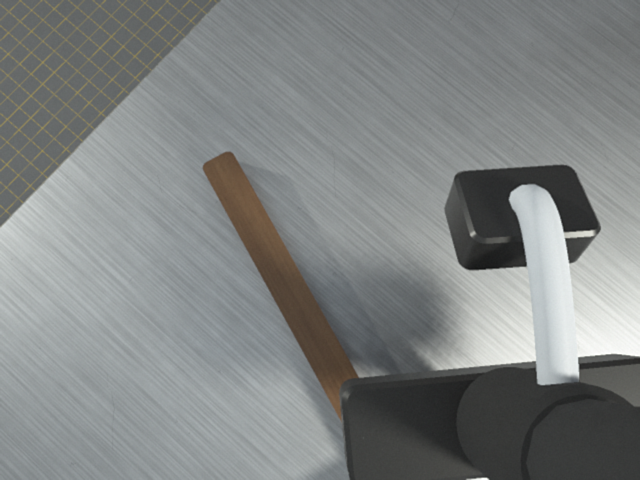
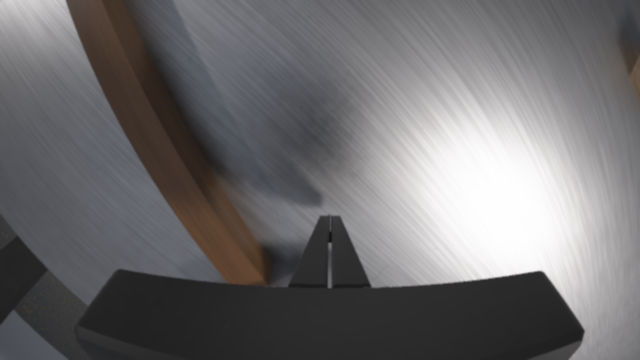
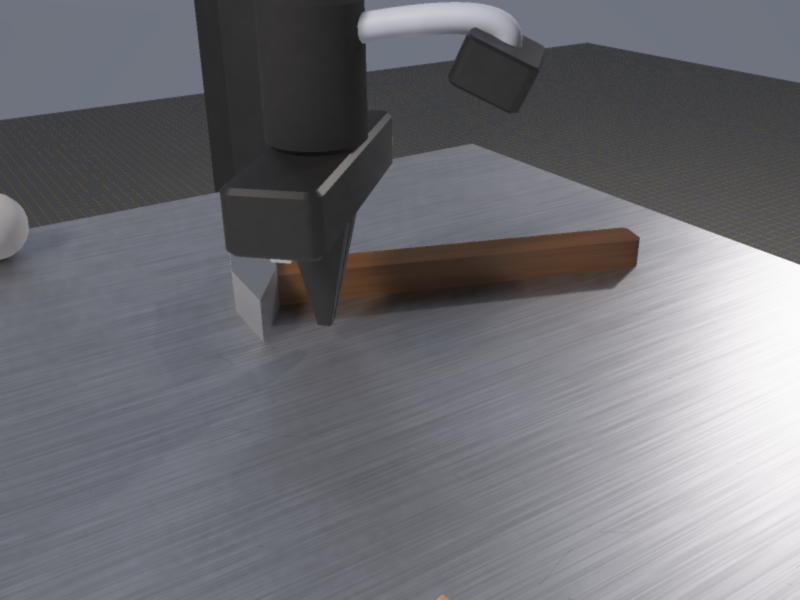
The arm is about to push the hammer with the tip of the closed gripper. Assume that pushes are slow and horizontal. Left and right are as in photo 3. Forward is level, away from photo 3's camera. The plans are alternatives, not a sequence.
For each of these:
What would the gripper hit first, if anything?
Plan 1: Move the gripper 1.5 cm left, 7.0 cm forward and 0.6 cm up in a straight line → The hammer
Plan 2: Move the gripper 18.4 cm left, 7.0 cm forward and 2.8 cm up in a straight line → The hammer
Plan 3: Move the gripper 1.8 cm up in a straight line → Nothing
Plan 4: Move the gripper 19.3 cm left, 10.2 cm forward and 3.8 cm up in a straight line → The hammer
